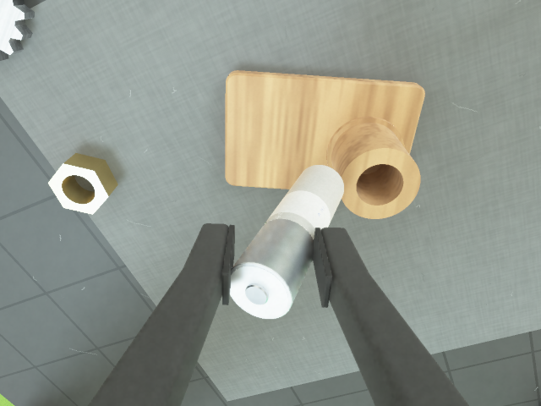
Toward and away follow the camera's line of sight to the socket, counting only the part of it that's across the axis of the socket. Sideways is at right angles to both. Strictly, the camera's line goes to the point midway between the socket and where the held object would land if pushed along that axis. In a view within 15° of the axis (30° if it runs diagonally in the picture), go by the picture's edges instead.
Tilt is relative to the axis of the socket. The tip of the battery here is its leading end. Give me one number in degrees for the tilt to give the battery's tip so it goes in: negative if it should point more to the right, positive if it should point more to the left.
+18°

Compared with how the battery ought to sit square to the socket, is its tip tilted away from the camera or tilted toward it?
Away from the camera

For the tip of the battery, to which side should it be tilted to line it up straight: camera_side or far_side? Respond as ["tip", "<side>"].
["tip", "camera_side"]

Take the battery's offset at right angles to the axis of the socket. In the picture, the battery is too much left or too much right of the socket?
Too much left

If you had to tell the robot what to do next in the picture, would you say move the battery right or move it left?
I'd say move it right.

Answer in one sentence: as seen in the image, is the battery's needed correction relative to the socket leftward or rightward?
Its needed correction is rightward.

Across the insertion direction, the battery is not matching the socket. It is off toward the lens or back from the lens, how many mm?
Toward the lens, 11 mm.
